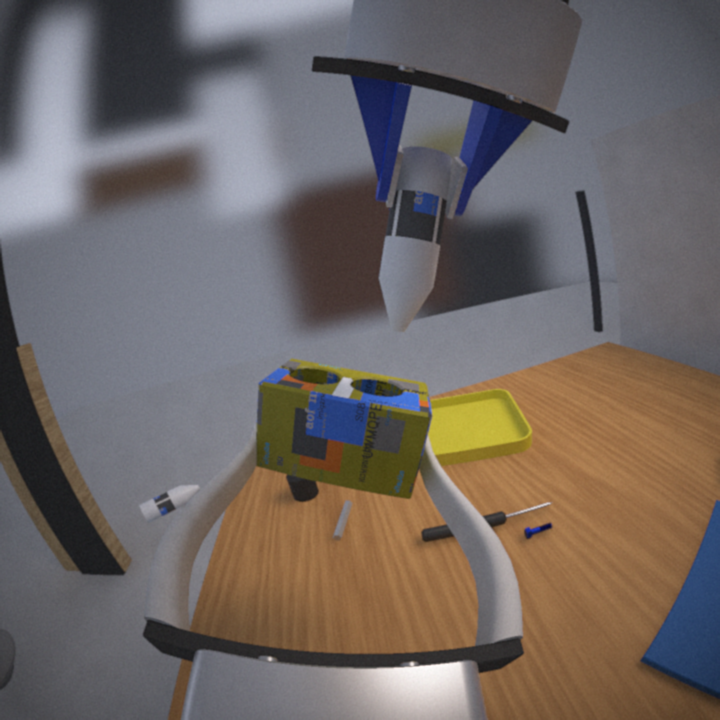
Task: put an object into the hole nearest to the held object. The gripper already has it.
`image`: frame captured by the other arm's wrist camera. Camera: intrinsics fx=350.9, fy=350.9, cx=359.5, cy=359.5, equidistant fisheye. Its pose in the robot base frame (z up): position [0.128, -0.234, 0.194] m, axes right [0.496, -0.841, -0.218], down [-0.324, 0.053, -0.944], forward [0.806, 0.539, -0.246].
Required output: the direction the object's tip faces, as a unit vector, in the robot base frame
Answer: [-0.18, 0.31, -0.93]
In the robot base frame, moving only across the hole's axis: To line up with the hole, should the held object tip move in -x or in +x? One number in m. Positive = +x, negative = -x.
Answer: 0.0006
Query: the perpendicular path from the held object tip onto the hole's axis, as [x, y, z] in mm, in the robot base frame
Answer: [0.6, 5.1, 1.6]
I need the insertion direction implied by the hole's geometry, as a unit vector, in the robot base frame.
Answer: [-0.18, 0.31, -0.93]
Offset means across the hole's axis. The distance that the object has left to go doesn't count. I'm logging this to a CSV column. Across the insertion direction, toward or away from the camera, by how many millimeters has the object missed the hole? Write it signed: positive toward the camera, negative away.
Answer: 2.6
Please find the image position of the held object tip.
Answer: (398, 330)
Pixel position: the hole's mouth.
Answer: (376, 386)
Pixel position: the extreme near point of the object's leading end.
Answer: (397, 331)
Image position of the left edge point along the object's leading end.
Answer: (391, 329)
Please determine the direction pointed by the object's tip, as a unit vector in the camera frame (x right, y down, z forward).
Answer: [-0.15, 0.96, 0.25]
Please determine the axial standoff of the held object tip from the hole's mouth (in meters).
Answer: 0.0258
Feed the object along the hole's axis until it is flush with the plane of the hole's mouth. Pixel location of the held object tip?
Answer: (387, 389)
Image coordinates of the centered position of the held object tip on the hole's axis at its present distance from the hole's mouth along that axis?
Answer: (386, 327)
